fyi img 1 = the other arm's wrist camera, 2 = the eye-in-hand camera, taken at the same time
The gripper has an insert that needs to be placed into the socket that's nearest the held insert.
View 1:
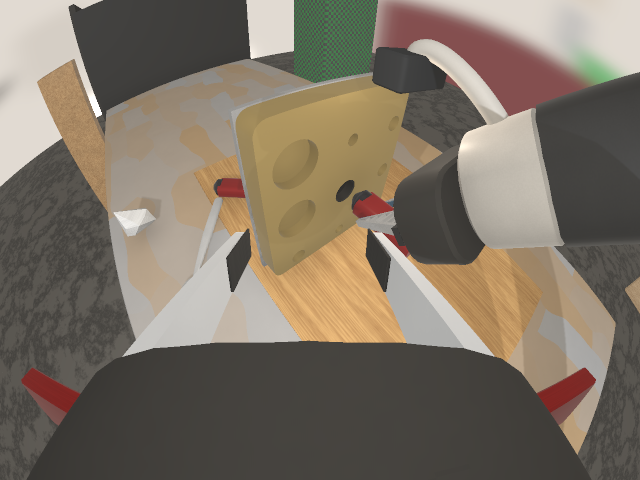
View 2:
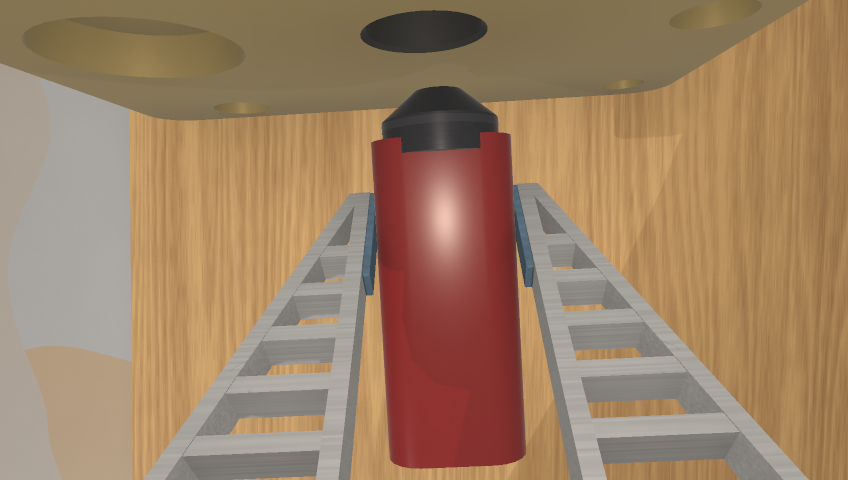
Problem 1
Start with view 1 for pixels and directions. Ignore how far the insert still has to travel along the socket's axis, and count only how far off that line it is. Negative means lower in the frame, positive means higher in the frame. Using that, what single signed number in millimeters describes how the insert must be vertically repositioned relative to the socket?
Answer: -1.6 mm

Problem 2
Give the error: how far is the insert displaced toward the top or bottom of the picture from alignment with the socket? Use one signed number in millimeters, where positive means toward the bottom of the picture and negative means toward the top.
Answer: -1.6 mm

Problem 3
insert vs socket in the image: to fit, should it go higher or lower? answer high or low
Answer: low

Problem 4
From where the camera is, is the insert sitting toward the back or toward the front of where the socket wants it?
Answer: back

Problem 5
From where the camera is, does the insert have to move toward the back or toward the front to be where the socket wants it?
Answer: front
